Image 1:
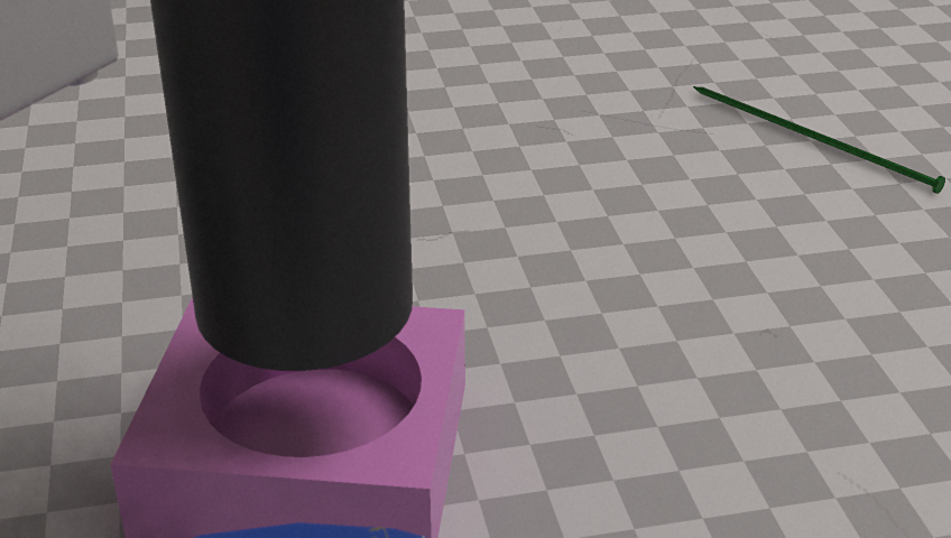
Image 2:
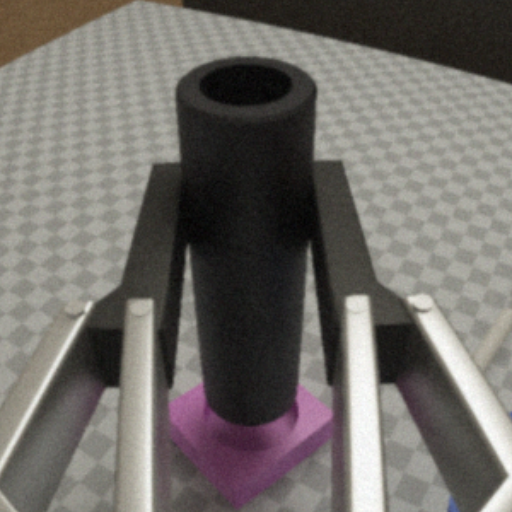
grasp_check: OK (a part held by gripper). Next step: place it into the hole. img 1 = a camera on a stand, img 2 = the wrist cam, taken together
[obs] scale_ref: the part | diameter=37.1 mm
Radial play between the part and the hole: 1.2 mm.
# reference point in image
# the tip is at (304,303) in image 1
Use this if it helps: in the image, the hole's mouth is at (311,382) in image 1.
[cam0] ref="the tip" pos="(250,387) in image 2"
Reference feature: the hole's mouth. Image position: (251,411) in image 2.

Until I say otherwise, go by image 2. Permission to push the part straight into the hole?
Yes. It's lined up and straight, so guide it straight in.
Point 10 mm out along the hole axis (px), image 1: (307,337)
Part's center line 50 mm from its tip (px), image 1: (282,34)
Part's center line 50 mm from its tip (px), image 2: (249,301)
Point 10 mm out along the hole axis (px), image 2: (250,397)
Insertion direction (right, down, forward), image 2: [0.02, 0.82, 0.58]
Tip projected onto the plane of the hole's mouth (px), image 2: (251,410)
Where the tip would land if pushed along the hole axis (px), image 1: (311,382)
